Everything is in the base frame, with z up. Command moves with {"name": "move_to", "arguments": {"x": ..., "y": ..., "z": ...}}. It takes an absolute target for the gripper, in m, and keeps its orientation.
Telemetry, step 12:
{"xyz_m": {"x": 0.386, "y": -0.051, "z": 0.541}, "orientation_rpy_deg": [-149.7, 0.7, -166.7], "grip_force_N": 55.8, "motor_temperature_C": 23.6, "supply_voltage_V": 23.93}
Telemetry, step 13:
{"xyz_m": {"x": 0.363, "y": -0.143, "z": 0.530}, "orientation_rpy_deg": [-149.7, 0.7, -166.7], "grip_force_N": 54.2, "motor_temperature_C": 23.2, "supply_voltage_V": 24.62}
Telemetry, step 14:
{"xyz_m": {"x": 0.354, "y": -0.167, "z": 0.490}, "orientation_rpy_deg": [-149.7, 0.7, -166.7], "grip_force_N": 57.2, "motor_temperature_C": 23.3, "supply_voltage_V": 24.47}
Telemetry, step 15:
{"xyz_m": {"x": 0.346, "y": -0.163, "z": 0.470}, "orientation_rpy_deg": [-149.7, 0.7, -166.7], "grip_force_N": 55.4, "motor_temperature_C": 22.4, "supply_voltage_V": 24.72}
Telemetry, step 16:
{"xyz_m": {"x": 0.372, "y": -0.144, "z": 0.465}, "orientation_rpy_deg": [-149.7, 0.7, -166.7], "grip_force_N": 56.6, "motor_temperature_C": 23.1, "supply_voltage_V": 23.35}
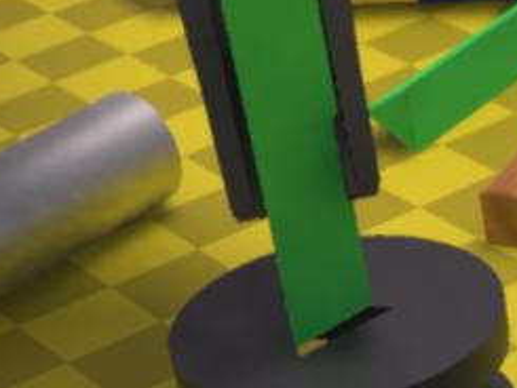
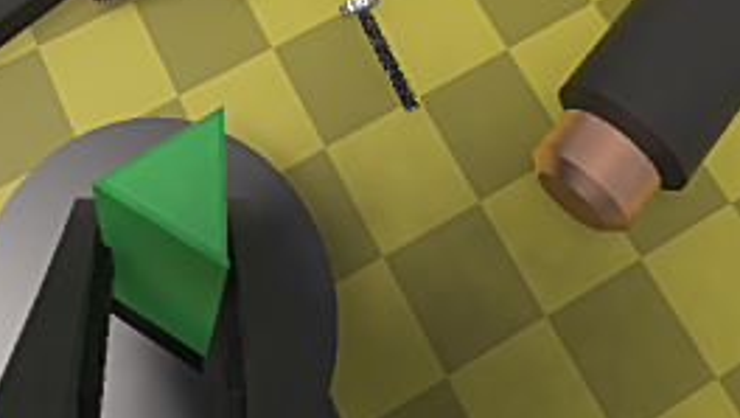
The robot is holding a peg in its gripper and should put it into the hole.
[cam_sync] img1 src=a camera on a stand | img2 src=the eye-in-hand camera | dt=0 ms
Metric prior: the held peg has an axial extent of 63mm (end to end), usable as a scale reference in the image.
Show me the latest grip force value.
56.6 N

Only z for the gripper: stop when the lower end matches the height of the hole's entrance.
{"name": "move_to", "arguments": {"x": 0.372, "y": -0.144, "z": 0.464}}
